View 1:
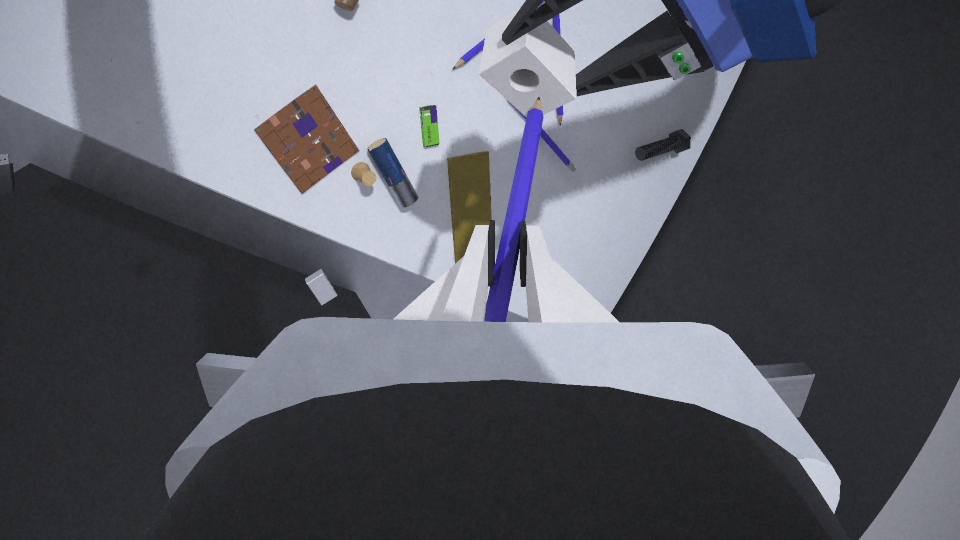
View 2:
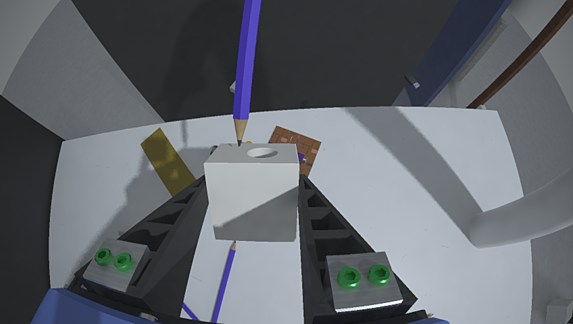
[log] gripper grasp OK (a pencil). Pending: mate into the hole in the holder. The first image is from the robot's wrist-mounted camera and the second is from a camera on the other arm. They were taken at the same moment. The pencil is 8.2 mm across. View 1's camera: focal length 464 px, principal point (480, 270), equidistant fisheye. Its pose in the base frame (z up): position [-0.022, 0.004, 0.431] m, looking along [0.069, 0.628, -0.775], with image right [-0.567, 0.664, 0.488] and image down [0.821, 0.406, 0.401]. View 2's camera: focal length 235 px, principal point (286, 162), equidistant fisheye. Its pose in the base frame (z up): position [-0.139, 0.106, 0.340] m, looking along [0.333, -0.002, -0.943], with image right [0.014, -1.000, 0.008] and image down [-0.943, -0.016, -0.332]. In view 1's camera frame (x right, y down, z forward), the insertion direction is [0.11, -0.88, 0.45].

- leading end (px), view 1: (538, 97)
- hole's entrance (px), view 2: (262, 152)
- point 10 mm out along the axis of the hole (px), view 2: (262, 132)
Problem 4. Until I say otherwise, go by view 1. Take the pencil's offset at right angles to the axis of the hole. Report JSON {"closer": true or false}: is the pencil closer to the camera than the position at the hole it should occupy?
{"closer": false}
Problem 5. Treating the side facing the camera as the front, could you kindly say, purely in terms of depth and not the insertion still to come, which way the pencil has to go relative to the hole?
Toward the front
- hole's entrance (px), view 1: (524, 80)
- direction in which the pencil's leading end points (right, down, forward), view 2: [-0.11, 0.94, 0.33]
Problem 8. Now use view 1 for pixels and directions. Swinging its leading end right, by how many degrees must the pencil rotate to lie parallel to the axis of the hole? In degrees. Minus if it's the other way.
-4.9
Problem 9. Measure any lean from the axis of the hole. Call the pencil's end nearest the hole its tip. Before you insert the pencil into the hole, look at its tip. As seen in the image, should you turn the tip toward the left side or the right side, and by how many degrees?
The left side, 4.9 degrees
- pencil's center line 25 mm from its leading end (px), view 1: (532, 129)
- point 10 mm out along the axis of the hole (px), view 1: (523, 93)
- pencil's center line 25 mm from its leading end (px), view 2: (242, 94)
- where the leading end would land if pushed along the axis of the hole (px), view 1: (539, 93)
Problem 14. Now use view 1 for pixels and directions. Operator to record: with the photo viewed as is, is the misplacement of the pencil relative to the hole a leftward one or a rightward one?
Rightward
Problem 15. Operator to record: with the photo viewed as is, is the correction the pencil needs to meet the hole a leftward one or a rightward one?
Leftward
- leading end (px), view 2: (239, 146)
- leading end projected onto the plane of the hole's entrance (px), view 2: (239, 152)
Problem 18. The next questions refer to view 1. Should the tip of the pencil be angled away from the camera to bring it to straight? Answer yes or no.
no
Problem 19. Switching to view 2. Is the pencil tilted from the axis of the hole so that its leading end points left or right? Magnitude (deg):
5.7° left
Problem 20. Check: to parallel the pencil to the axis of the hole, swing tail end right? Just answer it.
no
